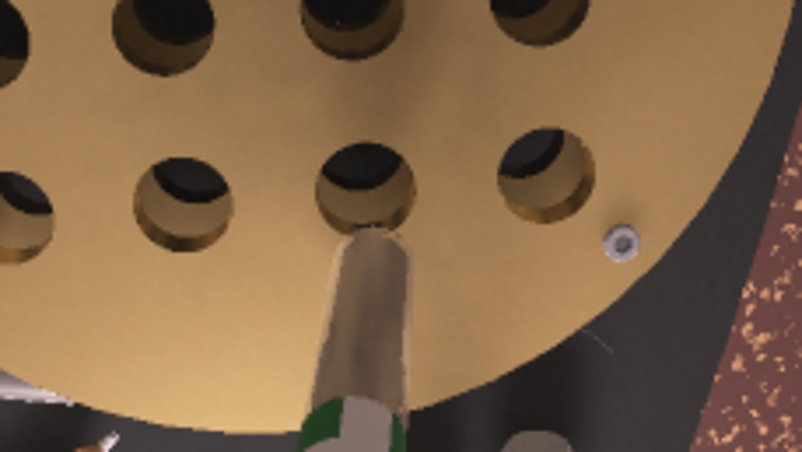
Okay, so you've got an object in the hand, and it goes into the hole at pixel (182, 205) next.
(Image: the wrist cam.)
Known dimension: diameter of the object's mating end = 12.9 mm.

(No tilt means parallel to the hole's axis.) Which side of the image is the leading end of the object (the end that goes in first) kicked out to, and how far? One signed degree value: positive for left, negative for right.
-5.7°

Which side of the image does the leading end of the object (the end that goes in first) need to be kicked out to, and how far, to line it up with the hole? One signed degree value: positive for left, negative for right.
5.7°

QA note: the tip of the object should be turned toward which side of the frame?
Left

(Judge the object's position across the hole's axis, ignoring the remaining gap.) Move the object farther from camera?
No

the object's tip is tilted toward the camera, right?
yes

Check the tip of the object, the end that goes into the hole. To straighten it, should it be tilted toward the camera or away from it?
Away from it

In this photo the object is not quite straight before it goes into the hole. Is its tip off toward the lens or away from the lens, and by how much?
Toward the lens, 4.1°

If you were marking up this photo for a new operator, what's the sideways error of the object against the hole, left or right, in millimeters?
Right, 31.4 mm

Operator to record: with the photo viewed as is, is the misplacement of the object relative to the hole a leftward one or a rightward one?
Rightward

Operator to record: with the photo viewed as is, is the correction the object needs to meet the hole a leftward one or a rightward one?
Leftward
